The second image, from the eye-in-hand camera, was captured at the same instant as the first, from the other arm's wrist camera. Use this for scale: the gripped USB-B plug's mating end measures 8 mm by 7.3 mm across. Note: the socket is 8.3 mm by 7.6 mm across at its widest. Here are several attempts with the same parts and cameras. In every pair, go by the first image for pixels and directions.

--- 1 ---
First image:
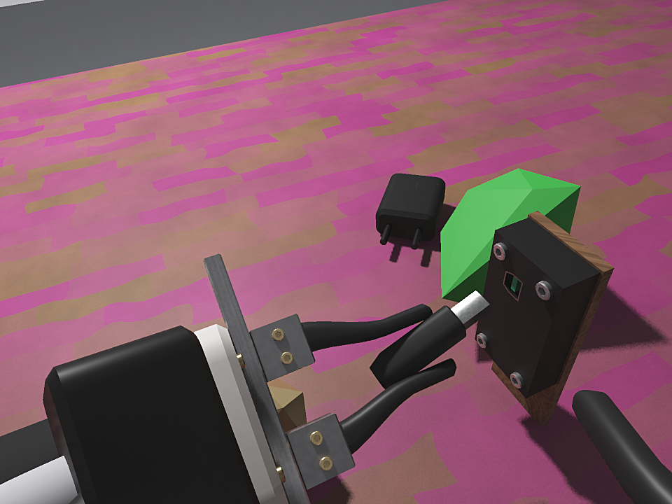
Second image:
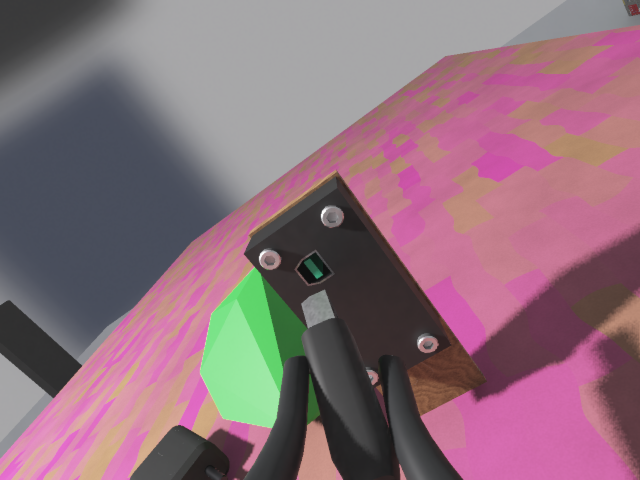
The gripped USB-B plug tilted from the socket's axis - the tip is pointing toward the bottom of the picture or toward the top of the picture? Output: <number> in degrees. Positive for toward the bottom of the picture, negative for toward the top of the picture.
-13
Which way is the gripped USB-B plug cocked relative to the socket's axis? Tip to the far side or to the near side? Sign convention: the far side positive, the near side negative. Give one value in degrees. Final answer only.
-16
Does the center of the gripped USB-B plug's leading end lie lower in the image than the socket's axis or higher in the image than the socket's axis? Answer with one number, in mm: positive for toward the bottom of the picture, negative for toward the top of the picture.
1.2
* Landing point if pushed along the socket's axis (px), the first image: (506,291)
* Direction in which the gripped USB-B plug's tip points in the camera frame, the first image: [0.81, -0.58, 0.05]

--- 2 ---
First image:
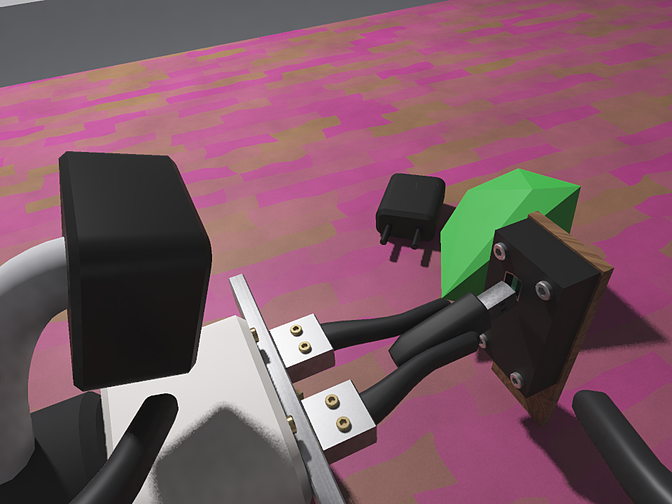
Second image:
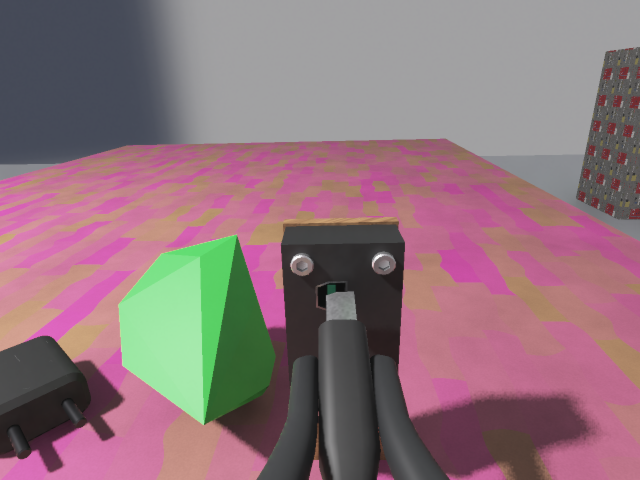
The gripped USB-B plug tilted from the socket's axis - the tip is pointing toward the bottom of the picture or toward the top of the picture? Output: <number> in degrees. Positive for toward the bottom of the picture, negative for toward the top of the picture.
-9
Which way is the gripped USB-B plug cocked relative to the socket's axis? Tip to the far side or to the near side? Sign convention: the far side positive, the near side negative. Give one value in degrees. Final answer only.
-13
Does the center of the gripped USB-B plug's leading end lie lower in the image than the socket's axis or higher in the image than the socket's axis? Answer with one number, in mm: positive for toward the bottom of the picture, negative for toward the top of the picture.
1.8
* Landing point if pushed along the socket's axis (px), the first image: (516,288)
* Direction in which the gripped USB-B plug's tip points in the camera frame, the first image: [0.85, -0.52, 0.08]

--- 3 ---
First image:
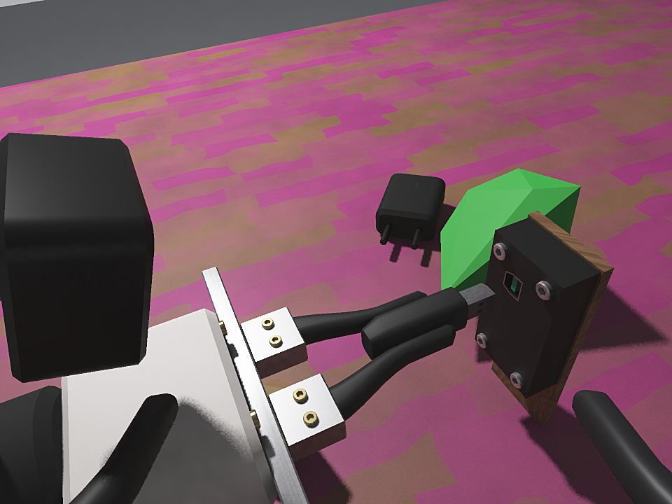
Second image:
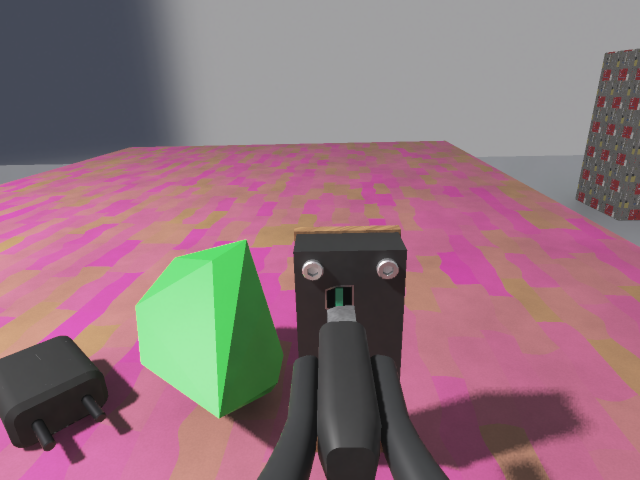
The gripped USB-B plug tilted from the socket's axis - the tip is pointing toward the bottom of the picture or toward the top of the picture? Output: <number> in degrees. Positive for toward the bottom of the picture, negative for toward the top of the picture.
0
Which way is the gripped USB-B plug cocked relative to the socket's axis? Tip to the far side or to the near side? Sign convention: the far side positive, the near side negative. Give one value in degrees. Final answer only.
0
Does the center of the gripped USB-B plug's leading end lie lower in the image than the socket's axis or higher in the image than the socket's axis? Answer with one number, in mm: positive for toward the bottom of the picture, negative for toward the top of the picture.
0.0
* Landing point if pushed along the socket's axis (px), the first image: (512,284)
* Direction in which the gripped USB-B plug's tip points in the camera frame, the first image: [0.91, -0.32, 0.26]
